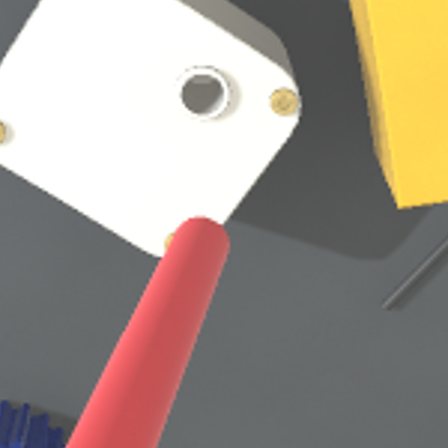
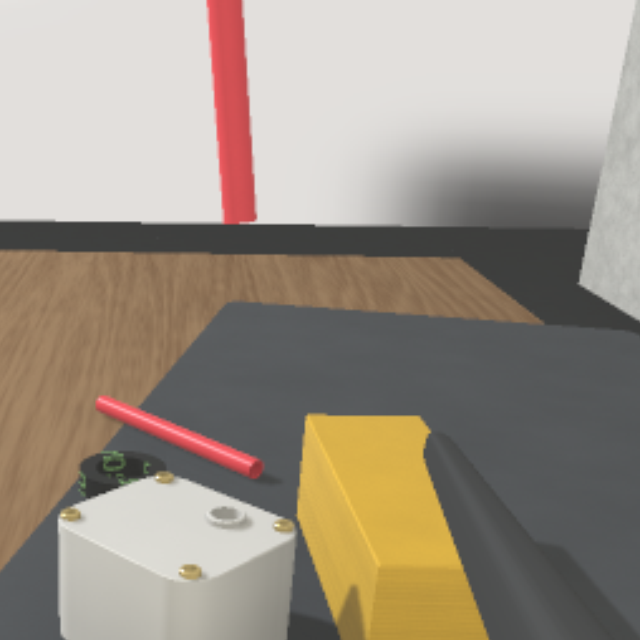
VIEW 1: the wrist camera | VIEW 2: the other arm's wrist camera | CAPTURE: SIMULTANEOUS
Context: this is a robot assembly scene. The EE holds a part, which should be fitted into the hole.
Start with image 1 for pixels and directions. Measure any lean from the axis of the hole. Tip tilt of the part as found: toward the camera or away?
As found, the tip is tilted 4° away from the camera.

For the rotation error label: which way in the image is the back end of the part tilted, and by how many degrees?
Left, 8°

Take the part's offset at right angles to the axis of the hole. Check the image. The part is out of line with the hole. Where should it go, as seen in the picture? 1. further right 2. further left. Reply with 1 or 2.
1
